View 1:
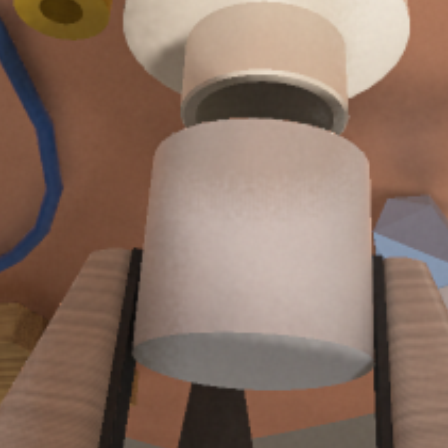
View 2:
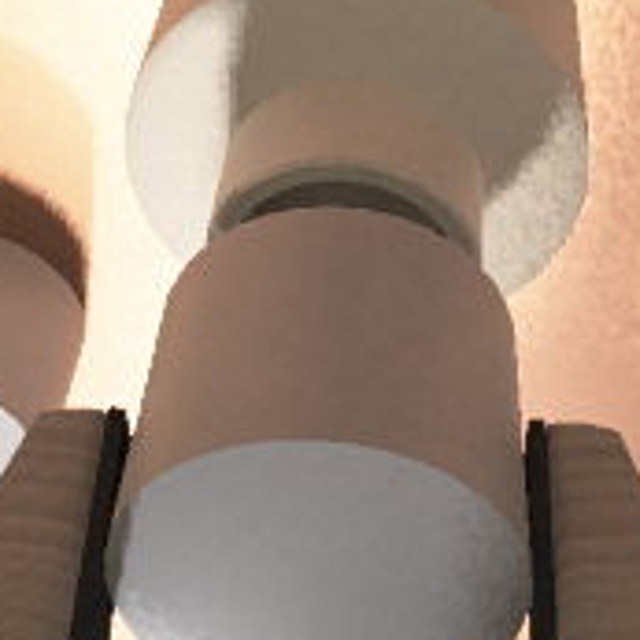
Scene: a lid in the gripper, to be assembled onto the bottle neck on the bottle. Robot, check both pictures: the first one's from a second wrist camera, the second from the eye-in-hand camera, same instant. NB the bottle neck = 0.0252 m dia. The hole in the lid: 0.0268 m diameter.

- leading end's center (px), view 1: (261, 167)
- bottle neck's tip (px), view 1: (264, 120)
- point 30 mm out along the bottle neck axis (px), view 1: (261, 303)
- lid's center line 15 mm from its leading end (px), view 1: (257, 263)
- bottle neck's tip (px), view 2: (342, 269)
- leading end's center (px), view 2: (337, 347)
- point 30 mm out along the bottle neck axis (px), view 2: (313, 509)
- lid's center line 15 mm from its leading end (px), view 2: (327, 460)
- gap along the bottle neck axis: 9 mm
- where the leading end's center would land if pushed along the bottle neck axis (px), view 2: (345, 281)
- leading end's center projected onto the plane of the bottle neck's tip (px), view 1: (262, 115)
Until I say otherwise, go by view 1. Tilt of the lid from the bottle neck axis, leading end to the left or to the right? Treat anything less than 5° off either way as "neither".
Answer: neither
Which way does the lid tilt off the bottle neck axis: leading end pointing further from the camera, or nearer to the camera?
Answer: nearer
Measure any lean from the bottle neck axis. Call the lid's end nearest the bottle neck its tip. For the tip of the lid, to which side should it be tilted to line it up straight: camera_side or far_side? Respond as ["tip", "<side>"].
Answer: ["tip", "far_side"]
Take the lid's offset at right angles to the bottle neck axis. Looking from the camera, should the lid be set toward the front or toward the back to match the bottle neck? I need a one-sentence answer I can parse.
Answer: It should be set toward the back.
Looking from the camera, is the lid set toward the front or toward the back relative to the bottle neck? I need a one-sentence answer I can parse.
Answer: It is set toward the front.
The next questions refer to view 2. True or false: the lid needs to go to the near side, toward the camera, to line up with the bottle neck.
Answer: True
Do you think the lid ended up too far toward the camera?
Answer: No
